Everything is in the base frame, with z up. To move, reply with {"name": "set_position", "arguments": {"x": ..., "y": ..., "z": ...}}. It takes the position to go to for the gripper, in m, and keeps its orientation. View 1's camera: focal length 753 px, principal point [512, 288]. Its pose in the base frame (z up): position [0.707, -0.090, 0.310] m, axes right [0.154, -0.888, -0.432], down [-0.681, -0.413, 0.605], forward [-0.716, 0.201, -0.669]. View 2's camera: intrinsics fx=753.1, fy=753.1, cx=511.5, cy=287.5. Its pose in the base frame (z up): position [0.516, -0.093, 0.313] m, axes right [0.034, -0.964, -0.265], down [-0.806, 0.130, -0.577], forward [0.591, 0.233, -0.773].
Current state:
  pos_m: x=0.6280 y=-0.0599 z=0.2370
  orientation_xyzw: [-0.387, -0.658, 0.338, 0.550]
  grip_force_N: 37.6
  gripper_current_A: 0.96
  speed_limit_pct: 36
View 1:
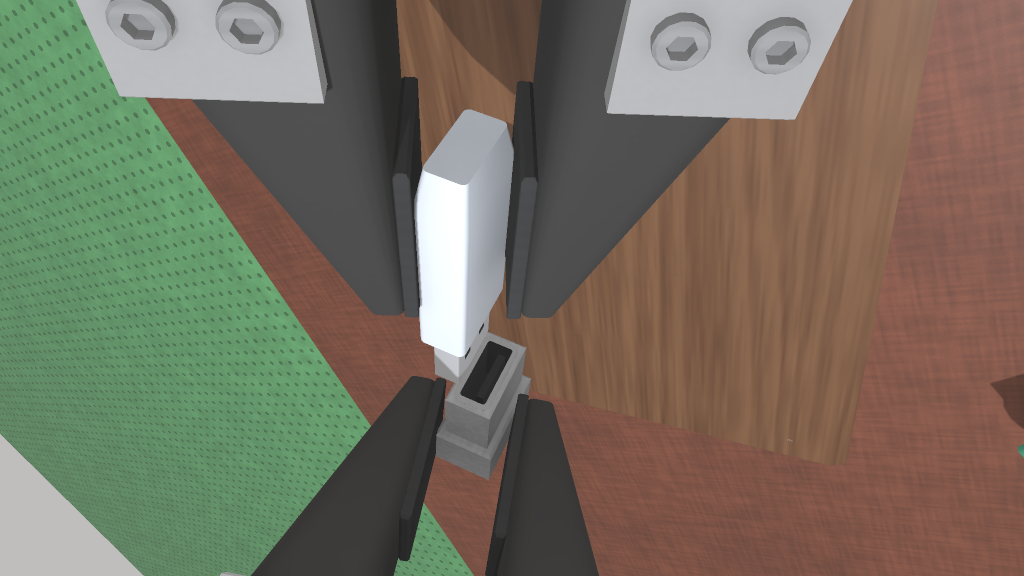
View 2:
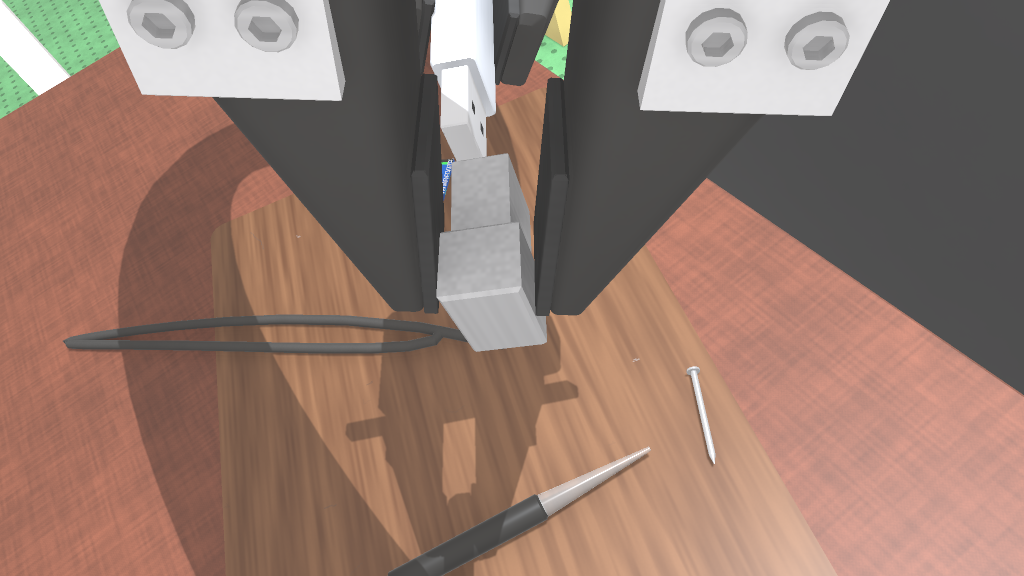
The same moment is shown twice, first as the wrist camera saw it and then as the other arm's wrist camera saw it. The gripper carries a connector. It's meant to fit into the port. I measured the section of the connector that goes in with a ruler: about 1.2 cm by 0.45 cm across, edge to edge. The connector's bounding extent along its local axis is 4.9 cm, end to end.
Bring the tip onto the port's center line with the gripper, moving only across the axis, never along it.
{"name": "set_position", "arguments": {"x": 0.6284, "y": -0.0639, "z": 0.2349}}

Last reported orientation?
[-0.387, -0.658, 0.338, 0.550]
